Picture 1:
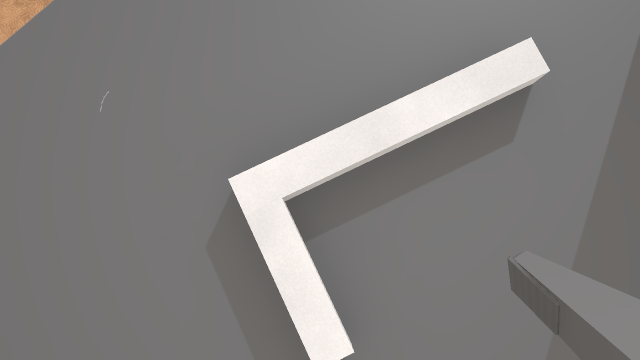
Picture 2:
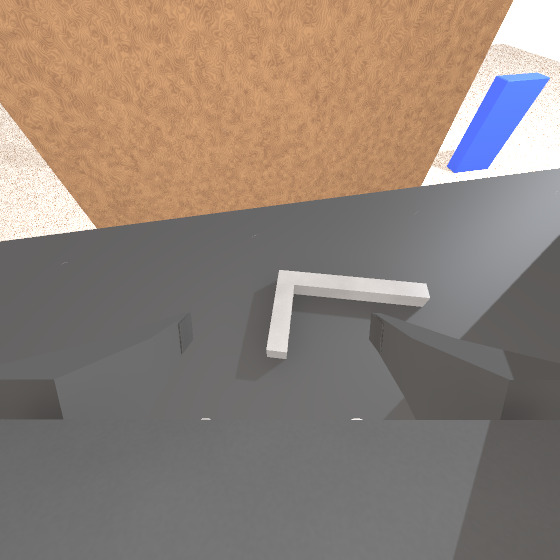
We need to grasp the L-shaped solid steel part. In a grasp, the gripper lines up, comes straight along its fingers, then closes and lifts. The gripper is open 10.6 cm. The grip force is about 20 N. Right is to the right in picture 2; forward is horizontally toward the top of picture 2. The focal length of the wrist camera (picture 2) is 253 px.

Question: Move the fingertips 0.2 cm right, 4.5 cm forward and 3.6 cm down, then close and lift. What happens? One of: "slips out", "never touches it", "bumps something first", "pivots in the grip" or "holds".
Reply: holds

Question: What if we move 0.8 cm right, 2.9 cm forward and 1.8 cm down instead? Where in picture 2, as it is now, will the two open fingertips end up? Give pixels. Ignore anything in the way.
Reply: [218, 300] and [366, 300]

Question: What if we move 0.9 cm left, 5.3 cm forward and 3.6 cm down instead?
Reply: [207, 287] and [334, 287]

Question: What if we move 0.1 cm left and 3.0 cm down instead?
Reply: [202, 345] and [356, 345]

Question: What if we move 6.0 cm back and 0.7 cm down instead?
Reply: [170, 446] and [392, 446]

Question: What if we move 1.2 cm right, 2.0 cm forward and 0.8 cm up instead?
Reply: [214, 291] and [385, 291]

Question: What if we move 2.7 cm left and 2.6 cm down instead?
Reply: [163, 343] and [320, 343]

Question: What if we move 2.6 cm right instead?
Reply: [235, 326] and [412, 325]

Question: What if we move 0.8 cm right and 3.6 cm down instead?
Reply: [217, 349] and [366, 349]
